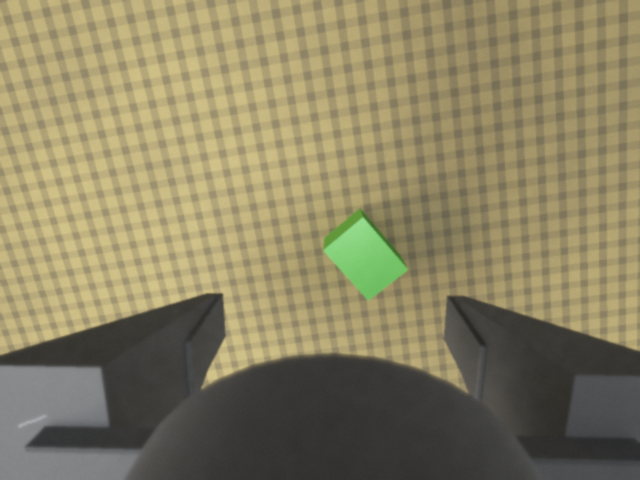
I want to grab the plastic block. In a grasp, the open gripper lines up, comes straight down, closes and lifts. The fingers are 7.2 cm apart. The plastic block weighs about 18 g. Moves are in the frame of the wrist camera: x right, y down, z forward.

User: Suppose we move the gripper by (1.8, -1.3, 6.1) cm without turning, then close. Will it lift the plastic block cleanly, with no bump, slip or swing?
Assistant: No.

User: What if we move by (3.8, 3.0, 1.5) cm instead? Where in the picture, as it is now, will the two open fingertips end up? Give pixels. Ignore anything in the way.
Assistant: (337, 390) and (537, 394)

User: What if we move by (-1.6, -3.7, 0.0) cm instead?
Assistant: (176, 203) and (395, 204)

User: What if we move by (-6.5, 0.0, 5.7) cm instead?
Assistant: (111, 293) and (265, 295)

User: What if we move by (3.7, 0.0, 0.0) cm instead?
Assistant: (335, 314) and (557, 317)
